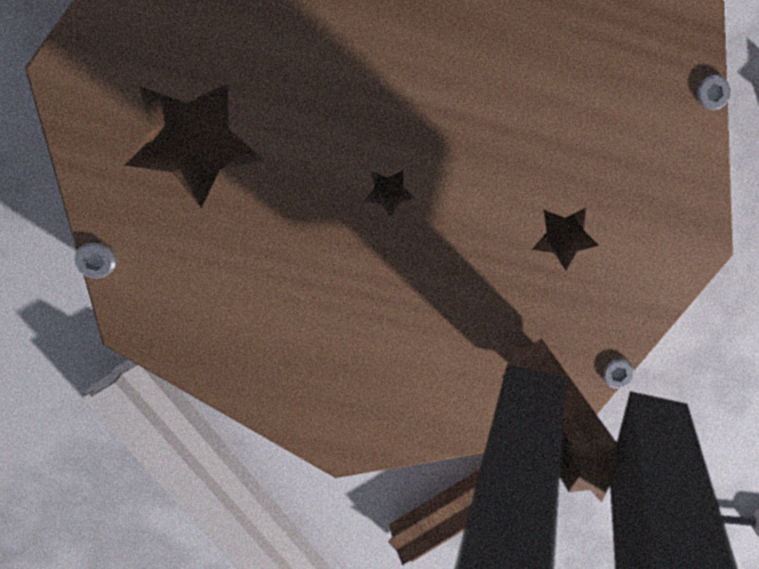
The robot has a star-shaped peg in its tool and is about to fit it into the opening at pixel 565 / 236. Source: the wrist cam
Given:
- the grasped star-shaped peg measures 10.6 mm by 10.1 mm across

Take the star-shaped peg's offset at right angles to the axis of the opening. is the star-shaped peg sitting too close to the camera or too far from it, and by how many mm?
too far from the camera, 20.0 mm
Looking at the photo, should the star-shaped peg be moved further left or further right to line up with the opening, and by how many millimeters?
Further right, 15.4 mm
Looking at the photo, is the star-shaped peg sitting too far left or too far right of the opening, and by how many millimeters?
Too far left, 15.4 mm
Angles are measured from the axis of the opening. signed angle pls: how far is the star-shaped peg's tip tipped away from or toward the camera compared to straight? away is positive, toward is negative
-8°
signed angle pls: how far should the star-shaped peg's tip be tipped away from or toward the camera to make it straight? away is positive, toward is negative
+8°
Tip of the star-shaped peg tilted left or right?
Left
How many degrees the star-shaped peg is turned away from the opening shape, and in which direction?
4° counterclockwise
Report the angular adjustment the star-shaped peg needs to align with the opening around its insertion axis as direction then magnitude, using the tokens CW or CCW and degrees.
CW 4
